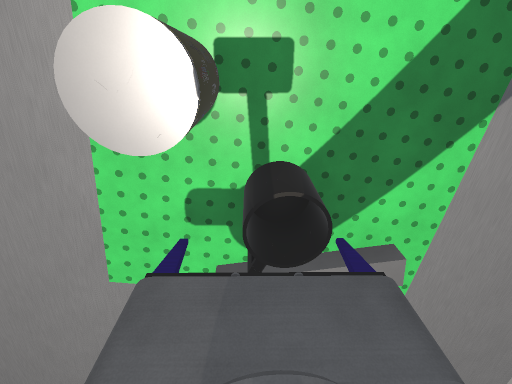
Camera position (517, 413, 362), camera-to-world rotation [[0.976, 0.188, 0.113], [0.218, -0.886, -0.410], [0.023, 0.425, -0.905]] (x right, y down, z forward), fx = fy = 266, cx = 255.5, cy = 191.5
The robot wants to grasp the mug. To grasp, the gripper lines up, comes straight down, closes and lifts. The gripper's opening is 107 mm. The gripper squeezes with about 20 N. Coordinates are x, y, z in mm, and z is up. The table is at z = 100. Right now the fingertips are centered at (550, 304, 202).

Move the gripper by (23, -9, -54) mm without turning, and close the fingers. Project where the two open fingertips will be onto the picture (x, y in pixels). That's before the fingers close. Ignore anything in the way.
(224, 218) and (339, 218)

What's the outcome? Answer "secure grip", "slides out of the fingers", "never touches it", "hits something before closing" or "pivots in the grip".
secure grip
